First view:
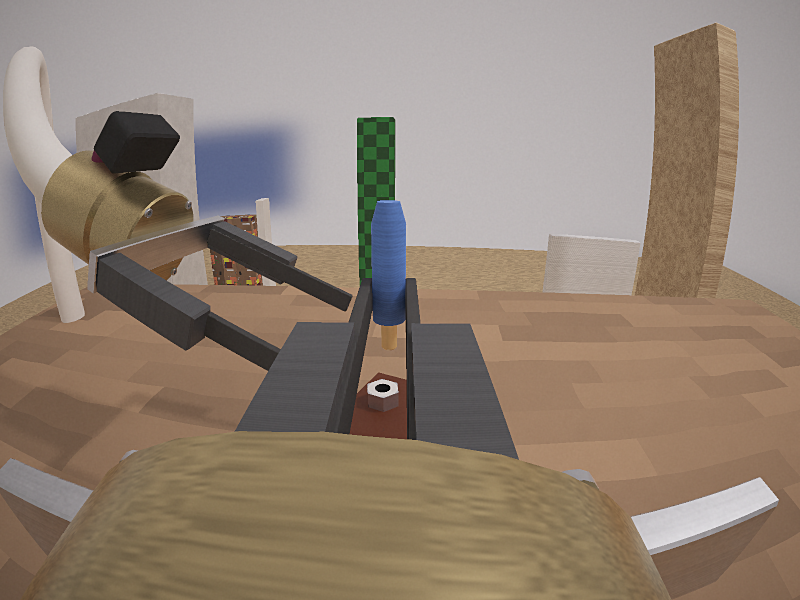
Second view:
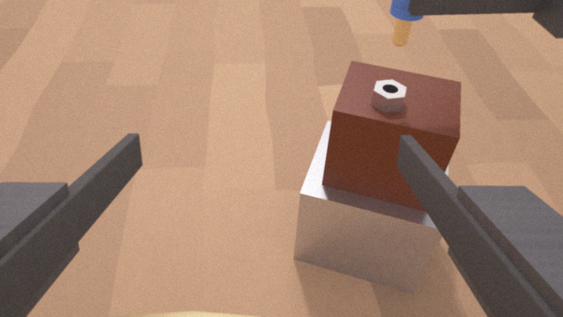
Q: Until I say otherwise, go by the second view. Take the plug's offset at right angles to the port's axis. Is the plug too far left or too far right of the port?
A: left
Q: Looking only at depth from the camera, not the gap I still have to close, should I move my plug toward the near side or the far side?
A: Toward the near side.
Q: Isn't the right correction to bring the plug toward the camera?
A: Yes
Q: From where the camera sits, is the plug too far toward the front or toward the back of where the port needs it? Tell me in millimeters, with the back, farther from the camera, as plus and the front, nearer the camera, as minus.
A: +2.3 mm
